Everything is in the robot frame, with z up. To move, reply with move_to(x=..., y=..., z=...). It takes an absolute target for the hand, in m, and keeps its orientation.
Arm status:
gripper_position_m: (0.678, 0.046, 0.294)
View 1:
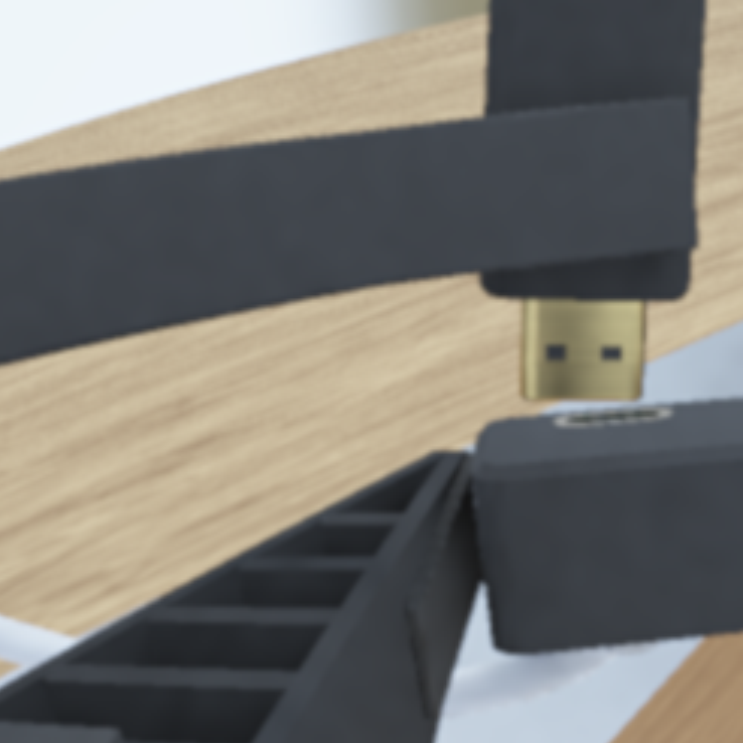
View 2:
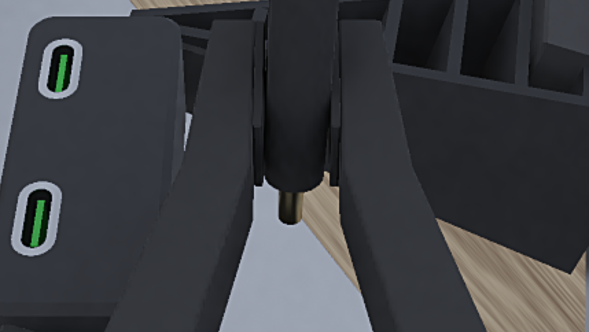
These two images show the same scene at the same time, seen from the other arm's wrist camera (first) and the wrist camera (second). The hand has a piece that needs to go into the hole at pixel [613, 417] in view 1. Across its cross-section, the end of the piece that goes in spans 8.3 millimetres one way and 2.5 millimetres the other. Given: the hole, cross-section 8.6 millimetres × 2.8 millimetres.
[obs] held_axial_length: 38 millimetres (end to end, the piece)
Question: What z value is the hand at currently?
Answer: 0.294 m

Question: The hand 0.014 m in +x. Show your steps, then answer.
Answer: Now at (0.678, 0.046, 0.294)
Move by (0.014, 0.000, 0.000)
x: 0.678 + 0.014 = 0.692
y: 0.046 + 0.000 = 0.046
z: 0.294 + 0.000 = 0.294
Answer: move_to(x=0.692, y=0.046, z=0.294)
